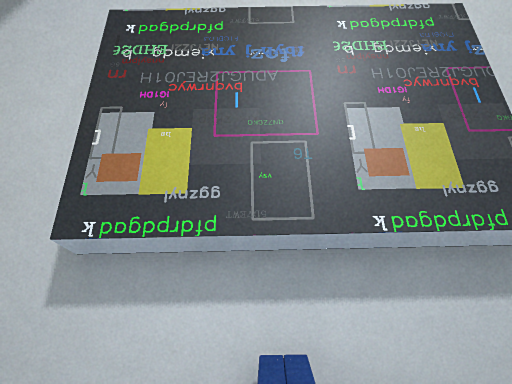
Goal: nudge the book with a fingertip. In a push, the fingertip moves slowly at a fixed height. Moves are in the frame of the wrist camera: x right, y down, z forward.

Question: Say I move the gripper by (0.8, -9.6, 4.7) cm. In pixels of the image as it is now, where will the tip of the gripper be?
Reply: (290, 144)

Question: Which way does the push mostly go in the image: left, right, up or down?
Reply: up

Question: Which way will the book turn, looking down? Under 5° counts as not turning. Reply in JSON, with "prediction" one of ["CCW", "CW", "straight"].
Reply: {"prediction": "straight"}

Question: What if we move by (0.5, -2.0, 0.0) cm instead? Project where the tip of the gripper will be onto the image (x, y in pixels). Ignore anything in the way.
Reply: (295, 317)
